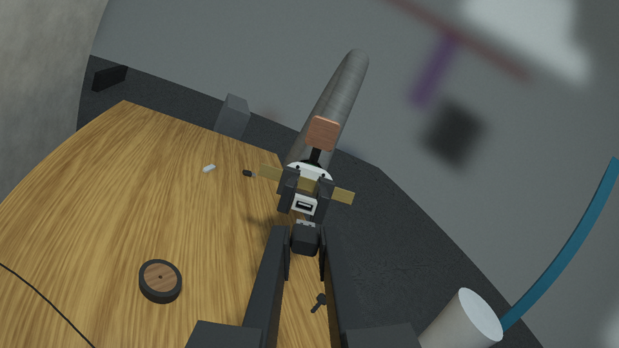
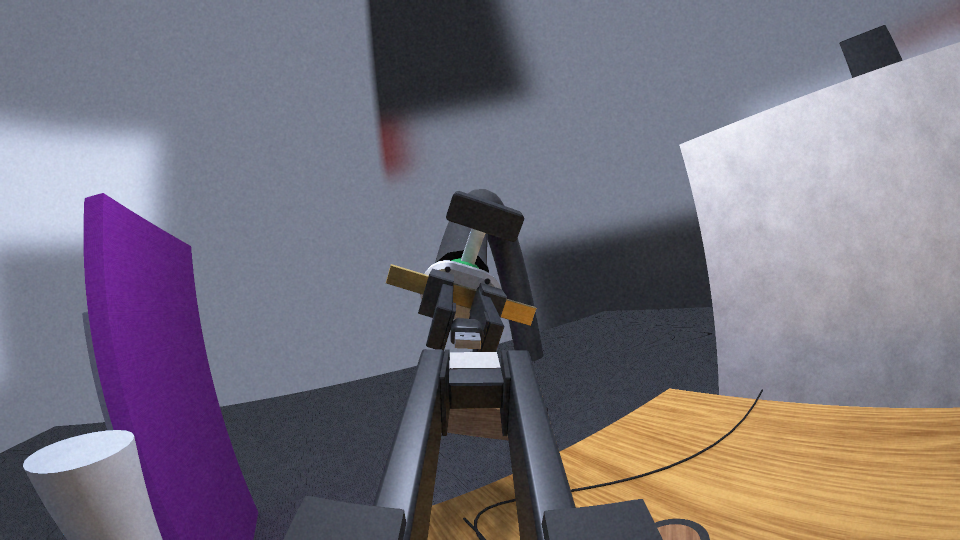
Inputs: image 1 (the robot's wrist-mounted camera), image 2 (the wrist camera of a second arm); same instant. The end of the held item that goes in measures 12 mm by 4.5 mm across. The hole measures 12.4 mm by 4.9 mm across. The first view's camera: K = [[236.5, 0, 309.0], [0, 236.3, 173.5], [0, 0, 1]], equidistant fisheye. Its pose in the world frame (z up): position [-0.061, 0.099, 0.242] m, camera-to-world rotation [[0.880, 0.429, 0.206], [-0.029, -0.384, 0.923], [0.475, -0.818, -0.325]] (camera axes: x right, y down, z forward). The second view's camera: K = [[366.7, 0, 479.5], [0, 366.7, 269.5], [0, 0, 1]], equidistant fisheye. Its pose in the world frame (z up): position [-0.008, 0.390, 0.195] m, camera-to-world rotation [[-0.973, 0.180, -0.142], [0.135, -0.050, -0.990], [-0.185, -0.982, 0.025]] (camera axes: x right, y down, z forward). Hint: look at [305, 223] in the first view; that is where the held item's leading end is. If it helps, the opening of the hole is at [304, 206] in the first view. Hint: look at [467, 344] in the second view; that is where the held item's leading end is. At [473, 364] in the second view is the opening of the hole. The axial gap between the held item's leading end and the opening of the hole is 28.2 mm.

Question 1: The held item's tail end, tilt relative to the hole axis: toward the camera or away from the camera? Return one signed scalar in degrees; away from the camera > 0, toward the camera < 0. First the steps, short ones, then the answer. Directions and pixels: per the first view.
Leading end at [305, 223]
30 mm back along its center line: [304, 247]
If it were straight, that would be at [306, 242]
The difference has a component of 4.9 px away from the camera
At about 1.73 px/mm, that's 4.9 / 1.73 = 2.8 mm
Its tail end leans asin(2.8 / 30) = 5° that way, so its leading end points toward the camera
So: 5
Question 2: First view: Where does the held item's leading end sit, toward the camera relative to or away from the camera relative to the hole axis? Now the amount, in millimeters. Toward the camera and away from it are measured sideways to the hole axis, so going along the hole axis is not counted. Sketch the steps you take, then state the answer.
The first view: leading end at [305, 223], hole at [304, 206]
The second view: leading end at [467, 344], hole at [473, 364]
Let g be the gap along the axis, d the offset away from the first view's camera, and s the offset to the right in the first view
s ≈ -0.2 mm
In the first view it looks 11.4 mm out along the axis: 0.25 g + 0.97 d = 11.4
In the second view it looks 9.2 mm out along the axis: 0.46 g - 0.8 d + 0.38 s = 9.2
Solving: g = 28.0 mm, d = 4.5 mm
So: 4.5 mm away
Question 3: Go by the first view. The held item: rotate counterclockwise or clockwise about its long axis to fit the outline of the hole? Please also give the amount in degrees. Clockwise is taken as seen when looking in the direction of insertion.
3° clockwise
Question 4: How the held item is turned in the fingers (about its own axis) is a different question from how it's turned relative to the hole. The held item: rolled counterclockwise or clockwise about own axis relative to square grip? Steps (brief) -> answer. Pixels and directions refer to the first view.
Across its leading end, its midline runs from [295, 221] to [314, 225]
Square in the fingers, that would run from [295, 223] to [314, 223]
So it's rolled about 14° clockwise
So: clockwise
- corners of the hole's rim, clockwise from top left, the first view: [297, 200], [313, 205], [311, 211], [295, 206]
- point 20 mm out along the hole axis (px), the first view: [304, 213]
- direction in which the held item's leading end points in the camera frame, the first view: [-0.01, -0.21, 0.98]
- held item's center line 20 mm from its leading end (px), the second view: [466, 332]
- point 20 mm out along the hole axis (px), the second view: [471, 343]
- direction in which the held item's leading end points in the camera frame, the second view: [0.06, 0.12, -0.99]
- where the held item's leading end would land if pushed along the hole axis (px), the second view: [469, 373]
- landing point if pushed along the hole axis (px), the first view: [304, 211]
